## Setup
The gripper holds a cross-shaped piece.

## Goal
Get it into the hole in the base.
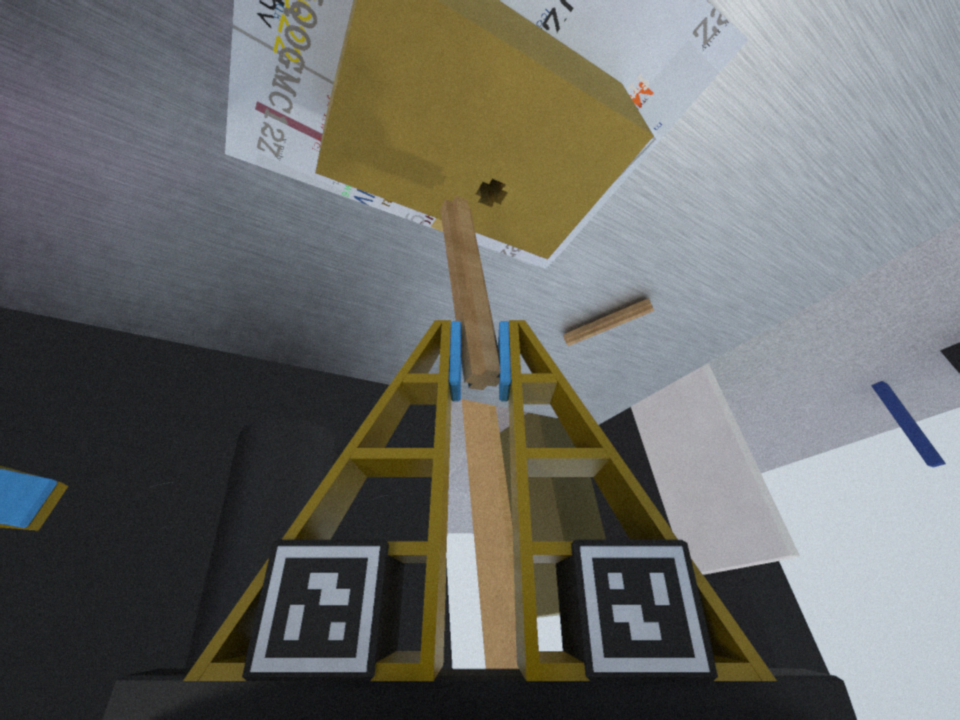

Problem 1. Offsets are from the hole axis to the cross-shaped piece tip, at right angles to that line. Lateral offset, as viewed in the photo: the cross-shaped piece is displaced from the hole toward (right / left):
Left
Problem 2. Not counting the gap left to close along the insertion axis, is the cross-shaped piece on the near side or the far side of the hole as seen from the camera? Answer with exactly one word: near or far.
near
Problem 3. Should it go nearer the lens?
No
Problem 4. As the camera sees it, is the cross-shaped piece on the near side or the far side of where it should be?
the near side
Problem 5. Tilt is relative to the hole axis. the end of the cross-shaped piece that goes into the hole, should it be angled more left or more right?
right
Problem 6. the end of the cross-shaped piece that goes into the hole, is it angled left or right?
left
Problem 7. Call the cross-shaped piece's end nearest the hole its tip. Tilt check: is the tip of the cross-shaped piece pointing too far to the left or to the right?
left
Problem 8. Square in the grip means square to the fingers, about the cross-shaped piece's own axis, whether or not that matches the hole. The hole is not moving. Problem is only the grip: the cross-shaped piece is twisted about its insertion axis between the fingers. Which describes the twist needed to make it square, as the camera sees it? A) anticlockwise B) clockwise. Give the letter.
A
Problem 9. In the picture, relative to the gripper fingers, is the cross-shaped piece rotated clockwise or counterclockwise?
It's rotated clockwise.
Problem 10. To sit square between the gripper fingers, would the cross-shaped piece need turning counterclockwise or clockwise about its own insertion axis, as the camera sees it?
Counterclockwise
